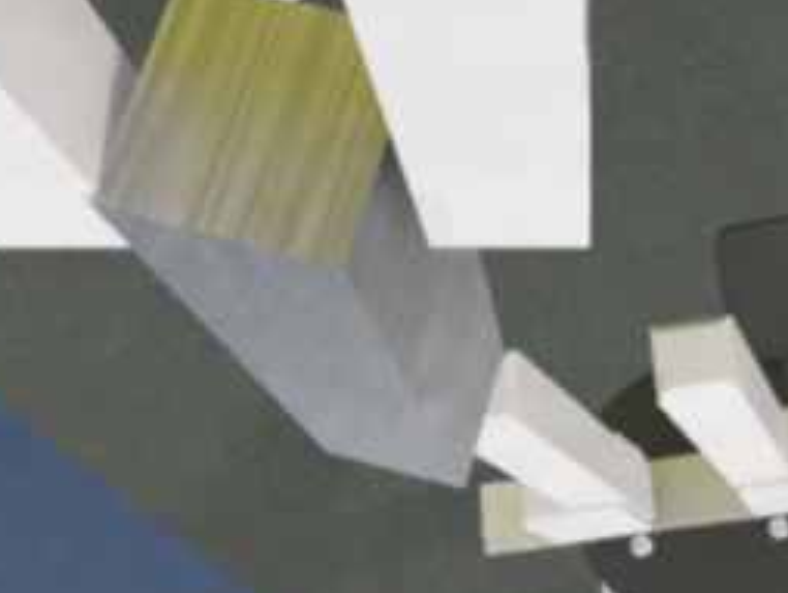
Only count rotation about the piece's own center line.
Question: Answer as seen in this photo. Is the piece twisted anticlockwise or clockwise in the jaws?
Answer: Clockwise
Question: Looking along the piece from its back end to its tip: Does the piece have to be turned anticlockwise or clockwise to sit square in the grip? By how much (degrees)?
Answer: Anticlockwise, 15°
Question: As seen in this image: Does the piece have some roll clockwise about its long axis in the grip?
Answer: Yes
